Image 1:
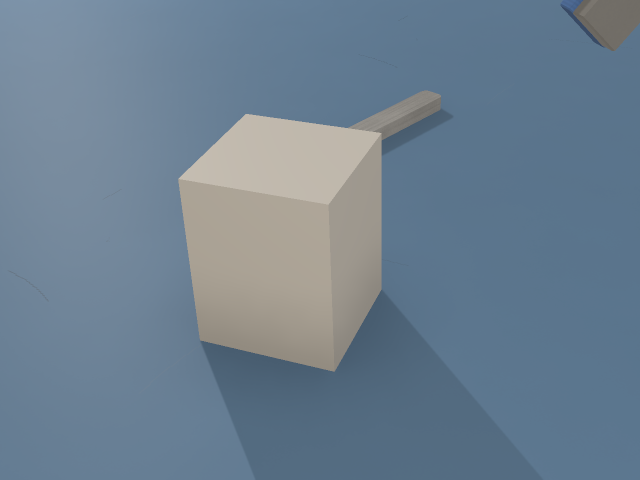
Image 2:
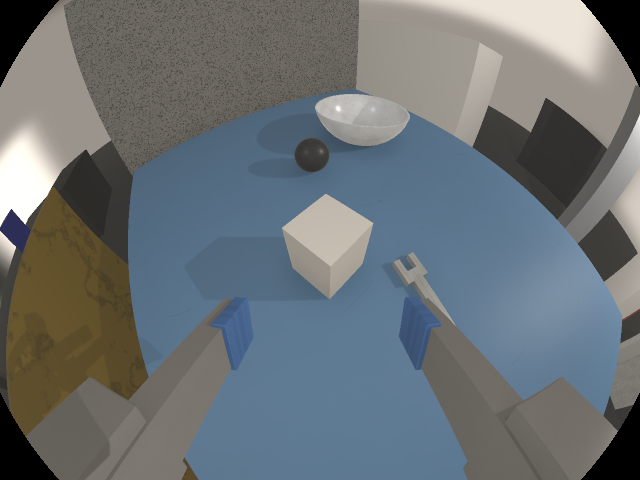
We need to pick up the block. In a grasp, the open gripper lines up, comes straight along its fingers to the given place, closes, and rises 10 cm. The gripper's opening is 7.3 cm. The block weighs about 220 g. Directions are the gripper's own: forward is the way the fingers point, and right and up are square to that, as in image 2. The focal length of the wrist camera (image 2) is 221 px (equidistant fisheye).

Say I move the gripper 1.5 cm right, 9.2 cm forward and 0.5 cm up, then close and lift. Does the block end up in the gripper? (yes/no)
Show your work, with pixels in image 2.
Open fingertips: [301, 260] and [384, 259]
Their height above the table: 6.1 cm
Way in: clear.
The fingers overlap it by 1.9 cm from their tips.
They meet a corner or a slope.
That's too steep for friction to hold.
Answer: no
